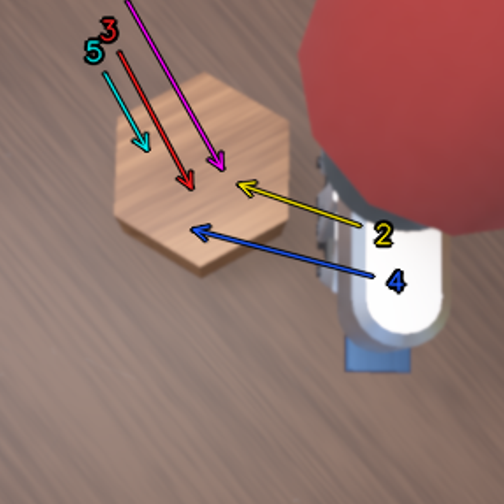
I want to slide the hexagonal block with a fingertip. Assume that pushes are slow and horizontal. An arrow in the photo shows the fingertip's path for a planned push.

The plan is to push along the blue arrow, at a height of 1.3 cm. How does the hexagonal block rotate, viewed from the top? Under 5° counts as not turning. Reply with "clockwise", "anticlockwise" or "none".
clockwise
